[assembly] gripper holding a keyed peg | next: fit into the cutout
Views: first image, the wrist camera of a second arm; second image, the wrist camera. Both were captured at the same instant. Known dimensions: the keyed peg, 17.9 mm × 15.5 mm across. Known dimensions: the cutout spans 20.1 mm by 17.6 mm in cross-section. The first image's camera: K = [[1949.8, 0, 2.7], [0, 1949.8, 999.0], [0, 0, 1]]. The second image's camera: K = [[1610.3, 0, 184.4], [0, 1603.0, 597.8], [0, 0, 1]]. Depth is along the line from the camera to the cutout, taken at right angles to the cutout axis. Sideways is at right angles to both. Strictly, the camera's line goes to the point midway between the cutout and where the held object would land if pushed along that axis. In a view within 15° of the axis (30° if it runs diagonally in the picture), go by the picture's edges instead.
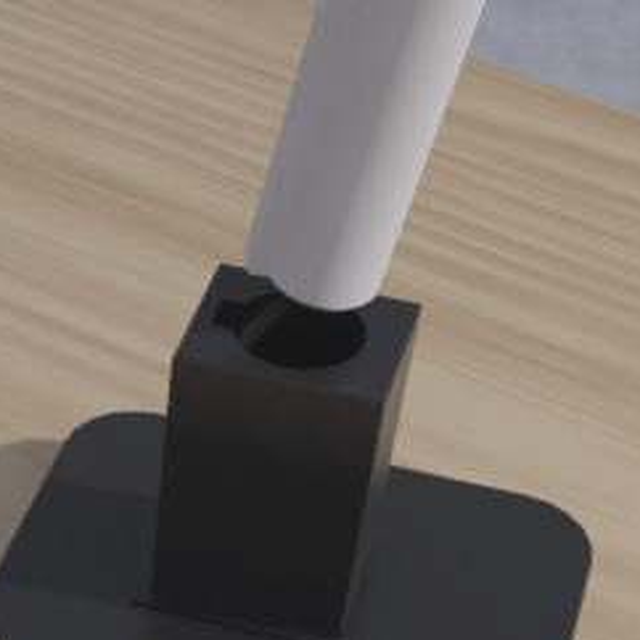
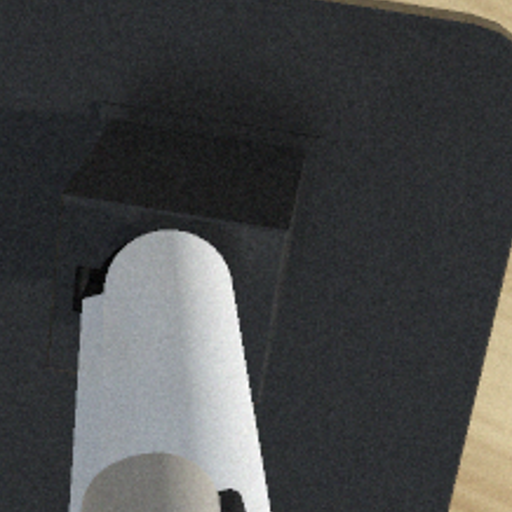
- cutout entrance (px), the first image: [299, 329]
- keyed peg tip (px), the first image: [319, 277]
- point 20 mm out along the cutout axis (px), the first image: [320, 186]
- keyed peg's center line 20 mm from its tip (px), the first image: [366, 136]
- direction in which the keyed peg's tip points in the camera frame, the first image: [-0.16, 0.55, 0.82]
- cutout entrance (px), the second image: [162, 302]
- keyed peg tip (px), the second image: [168, 289]
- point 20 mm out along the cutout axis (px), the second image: [139, 360]
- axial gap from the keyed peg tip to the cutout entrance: 5.5 mm
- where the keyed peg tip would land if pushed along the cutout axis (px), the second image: [174, 275]
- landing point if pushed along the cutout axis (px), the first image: [313, 314]
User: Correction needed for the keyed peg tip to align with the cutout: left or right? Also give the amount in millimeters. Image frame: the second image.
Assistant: 0.0 mm
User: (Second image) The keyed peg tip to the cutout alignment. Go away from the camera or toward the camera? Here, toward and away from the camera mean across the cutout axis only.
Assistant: away
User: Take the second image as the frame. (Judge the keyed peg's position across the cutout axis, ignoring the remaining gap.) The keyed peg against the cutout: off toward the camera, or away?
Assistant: toward the camera
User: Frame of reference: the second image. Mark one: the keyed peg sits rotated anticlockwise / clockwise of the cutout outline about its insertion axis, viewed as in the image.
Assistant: anticlockwise
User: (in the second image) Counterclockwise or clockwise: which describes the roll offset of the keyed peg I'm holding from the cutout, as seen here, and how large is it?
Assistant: Counterclockwise, 22.5°.
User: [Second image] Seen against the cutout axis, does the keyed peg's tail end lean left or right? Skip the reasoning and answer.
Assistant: right
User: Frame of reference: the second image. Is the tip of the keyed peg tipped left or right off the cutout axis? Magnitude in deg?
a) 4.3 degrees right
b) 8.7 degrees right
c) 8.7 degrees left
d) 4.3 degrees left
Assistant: c
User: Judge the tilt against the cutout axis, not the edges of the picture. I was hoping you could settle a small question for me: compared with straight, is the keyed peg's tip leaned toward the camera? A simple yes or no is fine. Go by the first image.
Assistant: No
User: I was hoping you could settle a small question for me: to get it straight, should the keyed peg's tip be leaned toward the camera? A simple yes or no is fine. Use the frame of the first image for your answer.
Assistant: Yes
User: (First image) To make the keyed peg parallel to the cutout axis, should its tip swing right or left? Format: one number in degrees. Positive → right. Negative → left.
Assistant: +8.8
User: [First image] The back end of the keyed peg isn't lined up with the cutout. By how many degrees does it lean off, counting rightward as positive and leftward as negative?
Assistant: +8.8°
